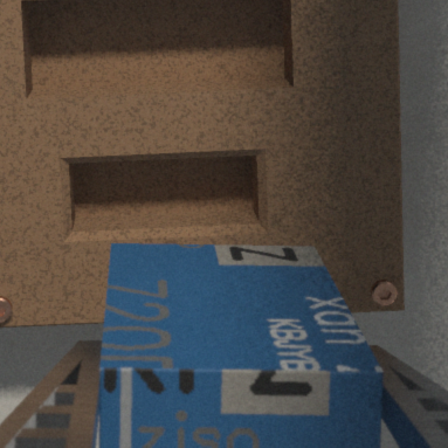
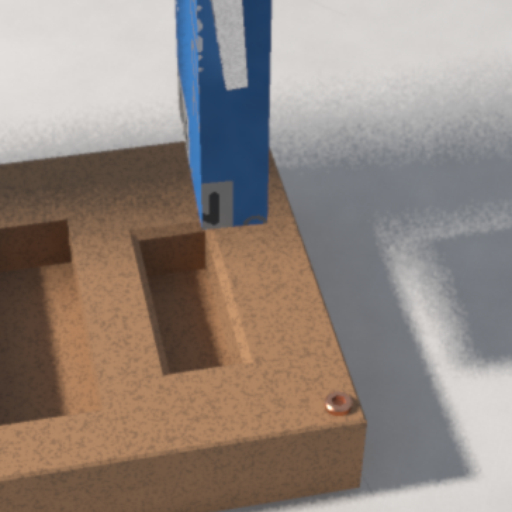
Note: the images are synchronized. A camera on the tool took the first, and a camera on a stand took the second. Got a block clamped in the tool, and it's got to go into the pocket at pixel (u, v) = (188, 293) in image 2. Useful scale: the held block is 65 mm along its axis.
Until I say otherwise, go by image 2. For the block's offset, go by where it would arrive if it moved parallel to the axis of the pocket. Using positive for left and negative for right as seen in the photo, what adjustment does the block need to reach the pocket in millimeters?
+8 mm
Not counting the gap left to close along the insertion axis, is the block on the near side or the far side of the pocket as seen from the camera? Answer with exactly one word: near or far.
far
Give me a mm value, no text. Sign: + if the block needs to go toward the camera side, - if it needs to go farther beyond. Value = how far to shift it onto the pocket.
11
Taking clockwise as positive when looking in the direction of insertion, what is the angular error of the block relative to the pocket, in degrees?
3.5°
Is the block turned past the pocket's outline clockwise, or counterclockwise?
clockwise
